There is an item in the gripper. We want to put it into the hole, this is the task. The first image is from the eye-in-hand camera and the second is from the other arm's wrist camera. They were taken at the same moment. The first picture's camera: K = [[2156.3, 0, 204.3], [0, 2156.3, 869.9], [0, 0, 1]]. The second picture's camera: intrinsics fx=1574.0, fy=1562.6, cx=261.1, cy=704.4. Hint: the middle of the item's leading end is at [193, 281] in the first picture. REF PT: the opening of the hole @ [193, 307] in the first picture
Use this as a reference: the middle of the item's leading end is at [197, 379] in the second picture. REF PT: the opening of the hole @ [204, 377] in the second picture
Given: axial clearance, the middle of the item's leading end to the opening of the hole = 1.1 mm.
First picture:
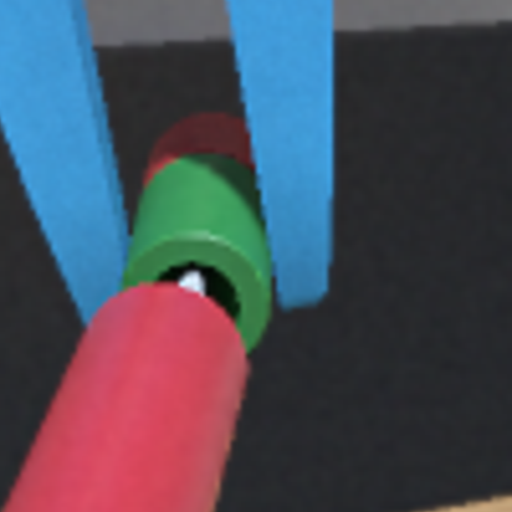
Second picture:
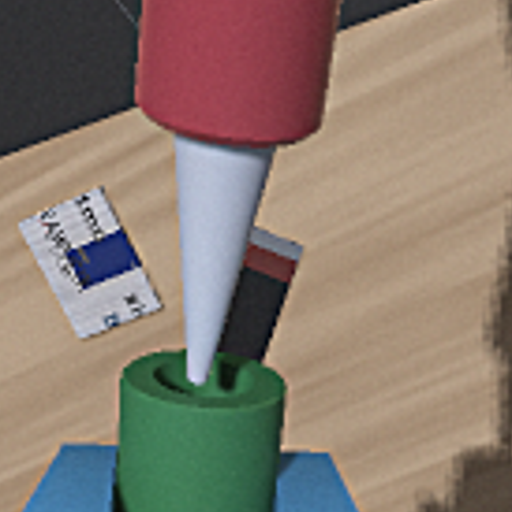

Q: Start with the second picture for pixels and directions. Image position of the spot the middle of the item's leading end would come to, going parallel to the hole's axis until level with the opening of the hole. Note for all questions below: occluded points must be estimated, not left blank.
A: [197, 389]
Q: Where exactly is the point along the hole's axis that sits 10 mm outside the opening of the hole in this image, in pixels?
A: [210, 288]
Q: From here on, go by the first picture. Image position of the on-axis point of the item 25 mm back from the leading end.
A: [167, 355]
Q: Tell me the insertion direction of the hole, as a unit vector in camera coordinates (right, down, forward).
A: [0.06, -0.60, 0.80]
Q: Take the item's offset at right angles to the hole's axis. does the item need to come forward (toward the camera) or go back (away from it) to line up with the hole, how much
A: back, 3.6 mm
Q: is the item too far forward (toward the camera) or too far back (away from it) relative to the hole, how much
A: too far forward, 3.6 mm
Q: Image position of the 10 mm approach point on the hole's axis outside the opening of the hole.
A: [187, 340]
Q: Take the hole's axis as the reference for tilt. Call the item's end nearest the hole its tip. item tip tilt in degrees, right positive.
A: 3.5
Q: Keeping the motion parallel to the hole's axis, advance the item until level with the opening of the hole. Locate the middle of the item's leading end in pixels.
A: [193, 278]
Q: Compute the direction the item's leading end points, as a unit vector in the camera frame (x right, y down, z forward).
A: [0.11, -0.55, 0.83]
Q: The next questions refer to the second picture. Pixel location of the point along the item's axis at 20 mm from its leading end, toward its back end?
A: [219, 195]
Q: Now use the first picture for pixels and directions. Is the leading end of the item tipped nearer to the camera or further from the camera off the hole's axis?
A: further
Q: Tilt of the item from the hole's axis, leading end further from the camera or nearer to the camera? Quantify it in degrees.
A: 2.8 degrees further
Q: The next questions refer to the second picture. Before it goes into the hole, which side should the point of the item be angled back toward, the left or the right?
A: It should be angled back toward the right.
